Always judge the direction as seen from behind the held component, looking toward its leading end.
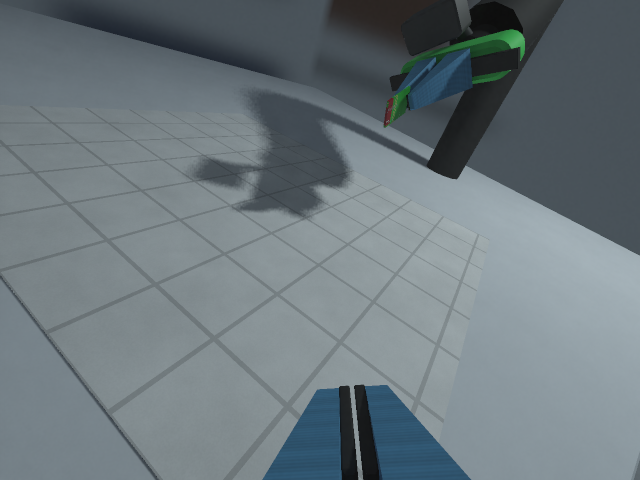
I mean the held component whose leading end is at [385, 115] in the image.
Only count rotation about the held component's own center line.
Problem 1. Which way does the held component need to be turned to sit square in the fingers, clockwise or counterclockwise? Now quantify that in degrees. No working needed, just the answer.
26 deg clockwise
